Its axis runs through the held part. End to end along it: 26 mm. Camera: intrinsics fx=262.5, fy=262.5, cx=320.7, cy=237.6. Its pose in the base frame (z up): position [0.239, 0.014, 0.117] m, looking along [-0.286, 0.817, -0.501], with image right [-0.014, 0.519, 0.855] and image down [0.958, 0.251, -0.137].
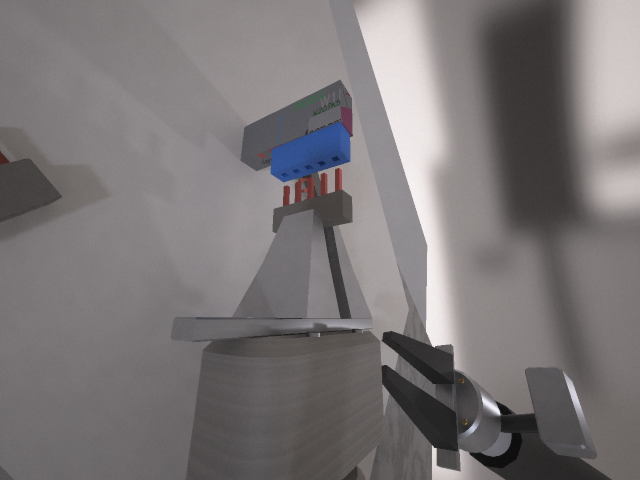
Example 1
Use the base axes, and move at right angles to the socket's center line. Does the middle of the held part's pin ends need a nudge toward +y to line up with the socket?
Yes

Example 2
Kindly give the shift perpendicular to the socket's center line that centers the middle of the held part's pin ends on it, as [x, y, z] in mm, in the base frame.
[0.0, 3.1, -3.8]

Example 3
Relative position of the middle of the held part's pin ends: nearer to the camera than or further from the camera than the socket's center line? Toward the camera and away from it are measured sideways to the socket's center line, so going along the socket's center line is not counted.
Nearer

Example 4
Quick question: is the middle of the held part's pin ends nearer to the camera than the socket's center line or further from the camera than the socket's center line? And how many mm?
4.7 mm nearer

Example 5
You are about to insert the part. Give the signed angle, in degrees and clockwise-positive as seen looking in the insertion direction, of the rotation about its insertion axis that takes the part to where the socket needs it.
+3°

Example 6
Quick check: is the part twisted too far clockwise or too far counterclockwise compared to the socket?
counterclockwise

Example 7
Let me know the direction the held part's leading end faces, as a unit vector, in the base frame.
[-1.00, -0.02, 0.00]

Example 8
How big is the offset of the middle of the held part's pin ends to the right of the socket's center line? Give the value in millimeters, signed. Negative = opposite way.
+1.4

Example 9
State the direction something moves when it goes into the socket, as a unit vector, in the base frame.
[-1.00, 0.00, 0.00]

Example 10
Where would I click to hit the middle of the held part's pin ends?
(310, 178)

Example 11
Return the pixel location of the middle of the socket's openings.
(308, 168)

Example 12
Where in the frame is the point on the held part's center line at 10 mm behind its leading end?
(310, 196)

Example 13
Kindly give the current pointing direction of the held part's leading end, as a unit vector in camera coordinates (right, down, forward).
[0.00, -0.96, 0.27]

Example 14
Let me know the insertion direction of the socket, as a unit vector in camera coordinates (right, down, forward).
[0.01, -0.96, 0.29]

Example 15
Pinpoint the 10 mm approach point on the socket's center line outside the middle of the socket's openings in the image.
(308, 185)

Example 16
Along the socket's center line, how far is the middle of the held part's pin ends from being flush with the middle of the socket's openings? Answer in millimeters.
8.9 mm

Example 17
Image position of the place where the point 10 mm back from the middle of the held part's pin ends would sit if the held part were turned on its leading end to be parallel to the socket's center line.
(310, 196)

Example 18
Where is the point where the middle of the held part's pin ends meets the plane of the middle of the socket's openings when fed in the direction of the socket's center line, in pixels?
(311, 163)
